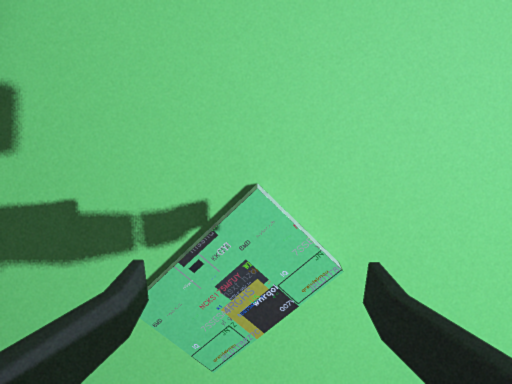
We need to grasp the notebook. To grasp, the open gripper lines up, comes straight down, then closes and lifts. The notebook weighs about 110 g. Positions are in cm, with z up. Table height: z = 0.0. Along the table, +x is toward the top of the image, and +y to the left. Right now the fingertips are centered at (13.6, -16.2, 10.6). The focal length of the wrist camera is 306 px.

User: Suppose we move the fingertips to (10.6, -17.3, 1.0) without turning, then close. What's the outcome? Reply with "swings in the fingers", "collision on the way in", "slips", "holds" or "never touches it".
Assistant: collision on the way in

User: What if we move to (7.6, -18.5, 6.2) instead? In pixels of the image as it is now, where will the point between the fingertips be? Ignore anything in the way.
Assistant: (297, 326)

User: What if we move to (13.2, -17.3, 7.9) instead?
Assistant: (279, 252)

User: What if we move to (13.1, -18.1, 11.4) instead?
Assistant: (310, 306)

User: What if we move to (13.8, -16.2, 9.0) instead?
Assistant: (256, 254)
